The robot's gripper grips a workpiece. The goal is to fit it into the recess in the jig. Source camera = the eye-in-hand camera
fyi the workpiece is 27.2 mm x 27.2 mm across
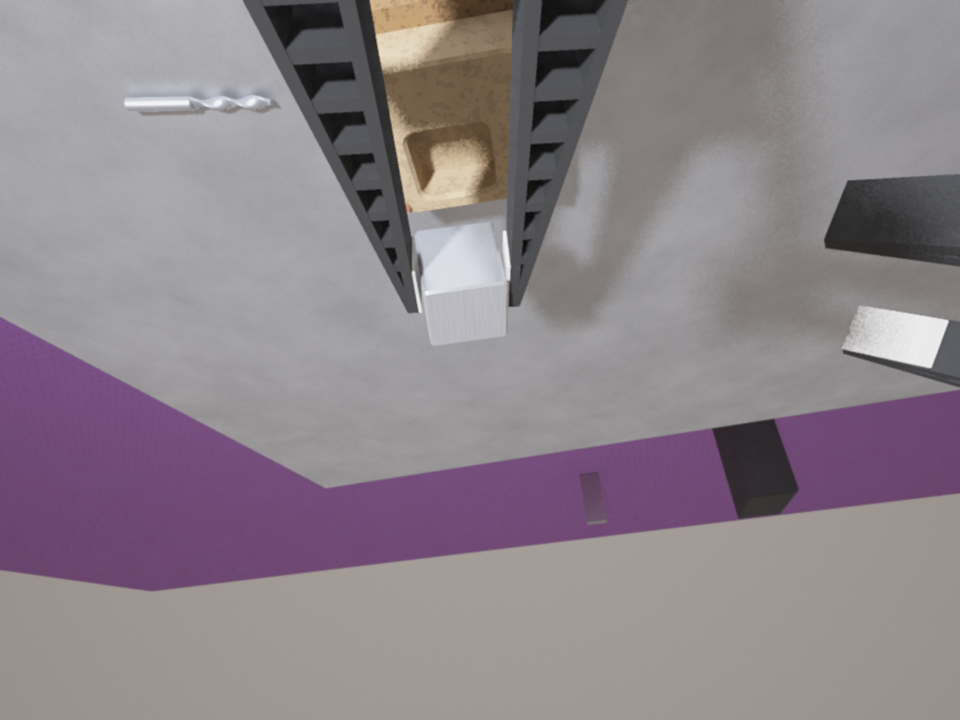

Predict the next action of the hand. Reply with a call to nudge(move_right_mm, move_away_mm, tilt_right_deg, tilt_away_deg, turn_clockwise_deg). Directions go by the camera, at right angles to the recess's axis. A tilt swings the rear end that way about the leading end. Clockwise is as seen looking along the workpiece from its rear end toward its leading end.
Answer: nudge(1.1, 1.4, -5, 7, -7)
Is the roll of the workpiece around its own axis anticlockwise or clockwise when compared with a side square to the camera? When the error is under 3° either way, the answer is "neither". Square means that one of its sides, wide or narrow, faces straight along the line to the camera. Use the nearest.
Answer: Clockwise
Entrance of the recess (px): (453, 164)
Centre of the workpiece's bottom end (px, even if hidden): (456, 254)
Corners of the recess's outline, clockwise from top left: (403, 136), (488, 122), (498, 188), (423, 199)
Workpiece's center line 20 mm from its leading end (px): (463, 294)
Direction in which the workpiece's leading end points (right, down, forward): [-0.15, -0.79, 0.59]
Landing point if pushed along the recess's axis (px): (451, 161)
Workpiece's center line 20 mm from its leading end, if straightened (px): (458, 299)
